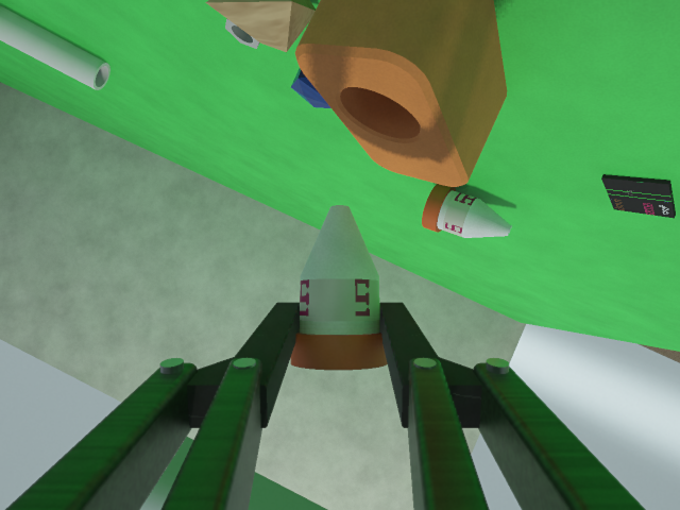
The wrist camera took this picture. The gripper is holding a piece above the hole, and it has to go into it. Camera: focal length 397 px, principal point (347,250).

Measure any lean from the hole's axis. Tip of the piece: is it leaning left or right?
Left.
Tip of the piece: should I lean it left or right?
Right.
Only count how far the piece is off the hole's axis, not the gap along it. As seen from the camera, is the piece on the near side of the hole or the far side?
far
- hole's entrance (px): (378,117)
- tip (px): (339,207)
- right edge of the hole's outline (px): (416,137)
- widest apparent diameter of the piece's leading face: 19 px
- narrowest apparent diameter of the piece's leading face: 5 px
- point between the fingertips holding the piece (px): (339,315)
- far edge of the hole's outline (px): (371,132)
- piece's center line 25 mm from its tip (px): (339,278)
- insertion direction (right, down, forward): [0.43, -0.90, 0.08]
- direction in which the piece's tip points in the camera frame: [0.00, -0.99, 0.14]
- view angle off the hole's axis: 67°
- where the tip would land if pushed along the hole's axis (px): (374,134)
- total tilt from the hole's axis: 25°
